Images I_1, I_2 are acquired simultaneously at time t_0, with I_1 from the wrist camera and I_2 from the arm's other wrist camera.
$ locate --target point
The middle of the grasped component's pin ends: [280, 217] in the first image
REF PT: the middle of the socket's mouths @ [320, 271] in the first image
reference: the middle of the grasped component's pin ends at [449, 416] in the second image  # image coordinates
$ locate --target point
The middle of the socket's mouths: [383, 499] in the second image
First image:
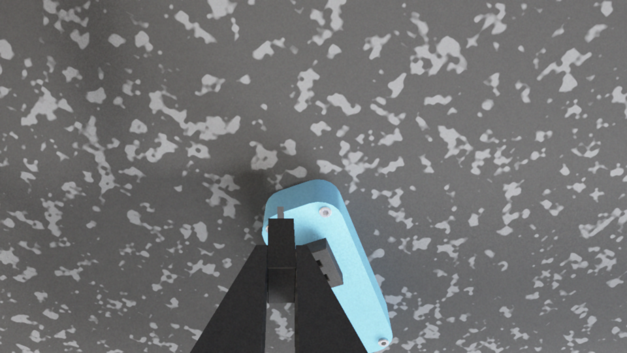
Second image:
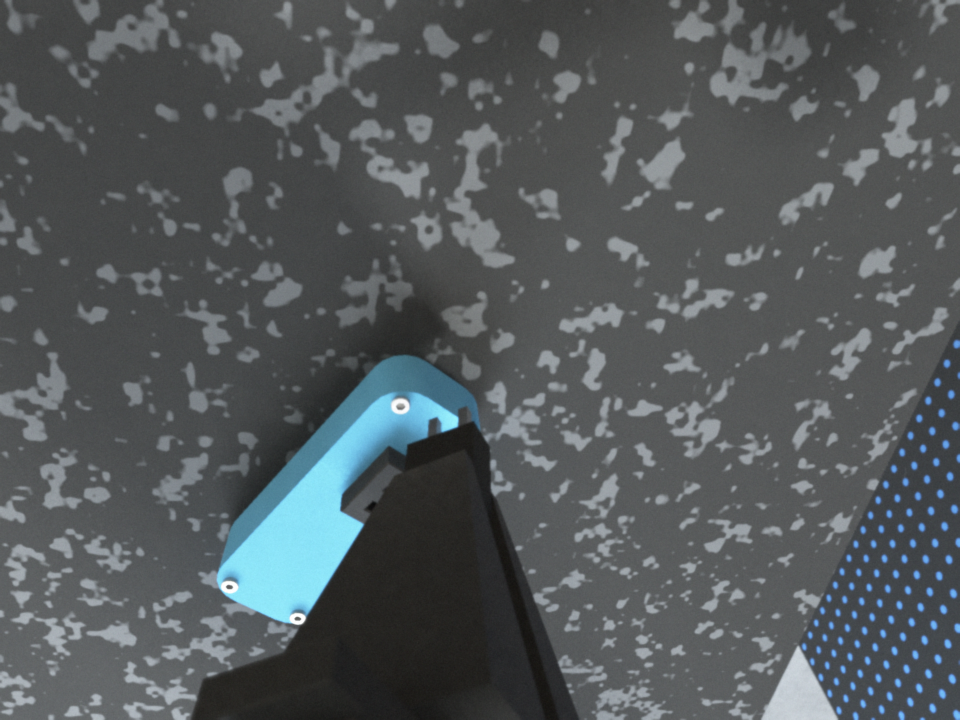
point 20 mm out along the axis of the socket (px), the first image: [321, 306]
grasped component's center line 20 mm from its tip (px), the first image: [280, 255]
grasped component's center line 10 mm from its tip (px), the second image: [448, 444]
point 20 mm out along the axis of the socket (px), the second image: [381, 555]
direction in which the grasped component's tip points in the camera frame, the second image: [-0.02, -0.59, 0.80]
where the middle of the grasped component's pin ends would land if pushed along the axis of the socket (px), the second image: [449, 411]
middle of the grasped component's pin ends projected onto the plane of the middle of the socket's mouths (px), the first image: [280, 214]
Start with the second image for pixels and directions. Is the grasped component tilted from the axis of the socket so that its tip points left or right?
right
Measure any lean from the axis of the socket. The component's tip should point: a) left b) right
a
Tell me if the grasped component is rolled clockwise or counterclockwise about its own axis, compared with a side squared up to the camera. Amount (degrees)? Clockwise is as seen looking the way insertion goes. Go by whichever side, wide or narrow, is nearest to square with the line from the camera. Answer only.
28° counterclockwise
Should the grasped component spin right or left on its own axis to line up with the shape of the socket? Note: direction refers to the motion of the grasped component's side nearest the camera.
left
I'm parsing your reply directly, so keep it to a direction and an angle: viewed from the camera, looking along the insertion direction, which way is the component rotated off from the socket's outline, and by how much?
clockwise 24°
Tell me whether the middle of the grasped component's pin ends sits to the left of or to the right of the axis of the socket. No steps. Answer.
right
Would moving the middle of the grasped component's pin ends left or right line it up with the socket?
left
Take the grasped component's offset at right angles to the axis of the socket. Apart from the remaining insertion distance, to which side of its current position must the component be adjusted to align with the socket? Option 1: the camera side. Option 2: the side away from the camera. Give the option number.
2
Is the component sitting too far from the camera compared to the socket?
No
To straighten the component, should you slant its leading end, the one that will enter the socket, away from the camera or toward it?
away
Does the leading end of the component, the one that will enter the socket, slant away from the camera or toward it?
toward
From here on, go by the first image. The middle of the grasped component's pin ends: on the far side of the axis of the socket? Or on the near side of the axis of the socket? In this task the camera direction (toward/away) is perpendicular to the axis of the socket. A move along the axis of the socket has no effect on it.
near side
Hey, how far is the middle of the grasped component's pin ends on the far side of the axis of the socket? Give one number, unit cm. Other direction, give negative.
-2.79
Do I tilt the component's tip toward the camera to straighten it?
No.
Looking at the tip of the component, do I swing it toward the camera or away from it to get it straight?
Away
